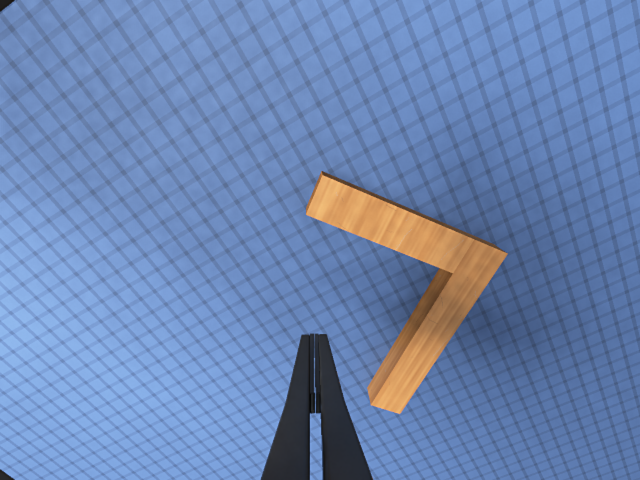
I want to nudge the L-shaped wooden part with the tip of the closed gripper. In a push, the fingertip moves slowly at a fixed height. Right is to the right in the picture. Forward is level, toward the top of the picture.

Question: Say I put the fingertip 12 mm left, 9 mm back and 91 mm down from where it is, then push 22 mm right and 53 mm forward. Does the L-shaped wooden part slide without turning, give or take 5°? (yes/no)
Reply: no
